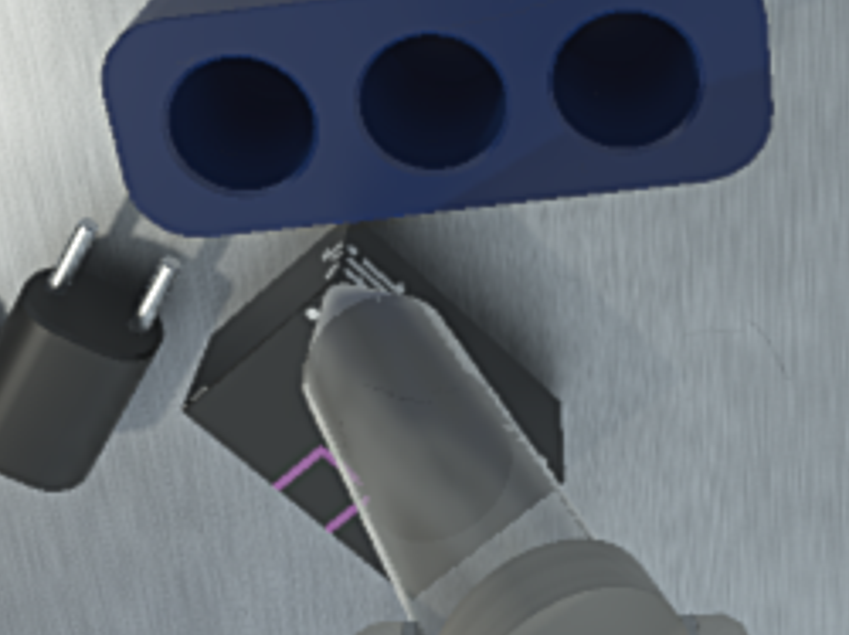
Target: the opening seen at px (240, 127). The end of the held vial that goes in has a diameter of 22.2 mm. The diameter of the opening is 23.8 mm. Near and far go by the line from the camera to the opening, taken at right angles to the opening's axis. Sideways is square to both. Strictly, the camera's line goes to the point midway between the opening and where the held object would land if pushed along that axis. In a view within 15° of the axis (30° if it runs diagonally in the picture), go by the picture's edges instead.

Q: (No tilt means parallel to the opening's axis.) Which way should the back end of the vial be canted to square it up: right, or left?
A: It should be canted left.
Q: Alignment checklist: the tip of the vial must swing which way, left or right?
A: right
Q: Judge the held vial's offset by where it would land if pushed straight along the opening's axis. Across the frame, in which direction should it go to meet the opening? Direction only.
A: left
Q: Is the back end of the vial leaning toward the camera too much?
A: Yes
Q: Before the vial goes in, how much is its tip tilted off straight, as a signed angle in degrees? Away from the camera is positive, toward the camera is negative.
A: +11°
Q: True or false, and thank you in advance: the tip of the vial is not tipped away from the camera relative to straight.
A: False
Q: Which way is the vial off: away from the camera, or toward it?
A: away
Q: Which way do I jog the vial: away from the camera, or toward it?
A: toward
